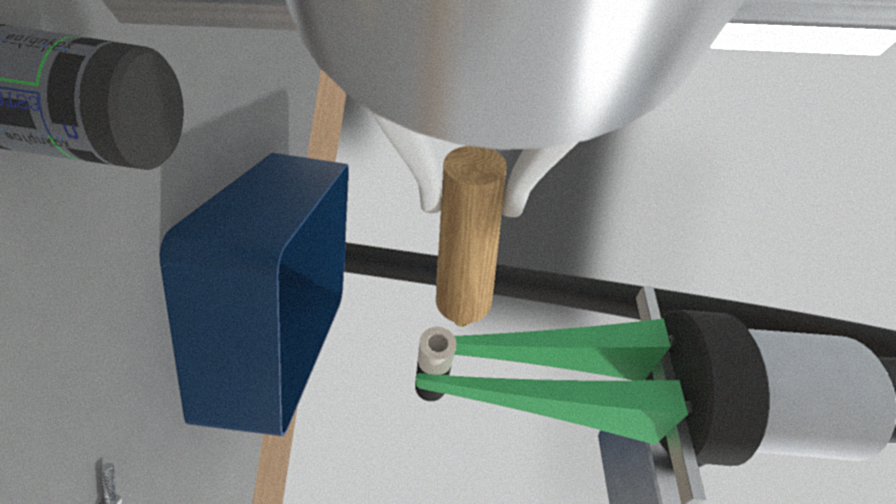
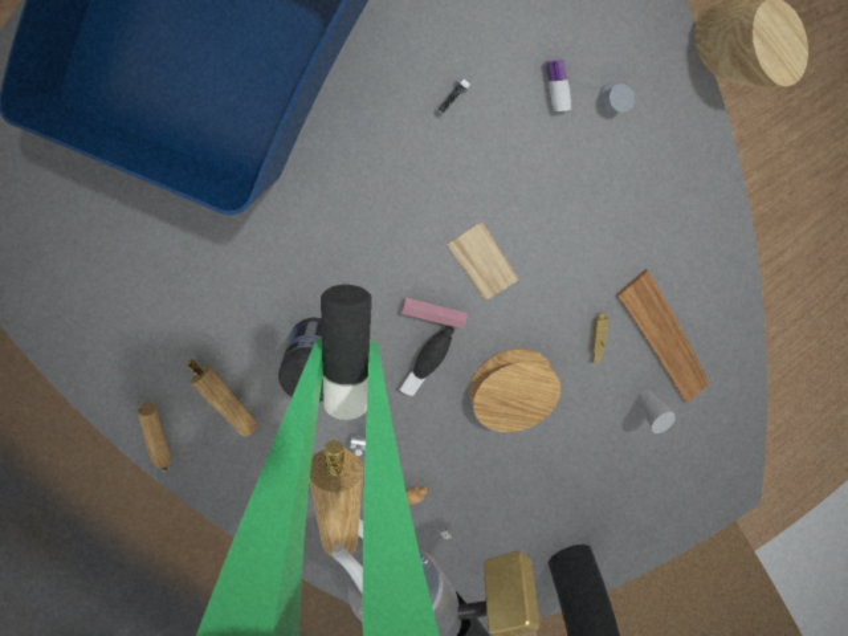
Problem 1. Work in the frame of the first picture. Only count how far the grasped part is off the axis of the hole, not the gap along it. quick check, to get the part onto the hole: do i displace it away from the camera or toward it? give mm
toward the camera, 5.2 mm
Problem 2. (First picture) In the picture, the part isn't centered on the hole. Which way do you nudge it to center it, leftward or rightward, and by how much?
Leftward, 8.8 mm
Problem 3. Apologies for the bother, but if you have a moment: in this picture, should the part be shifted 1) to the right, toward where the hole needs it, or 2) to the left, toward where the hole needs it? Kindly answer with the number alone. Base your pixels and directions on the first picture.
2
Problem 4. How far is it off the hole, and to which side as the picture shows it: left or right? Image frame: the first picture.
8.8 mm to the right
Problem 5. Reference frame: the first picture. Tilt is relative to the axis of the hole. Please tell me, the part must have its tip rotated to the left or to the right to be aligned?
To the left.
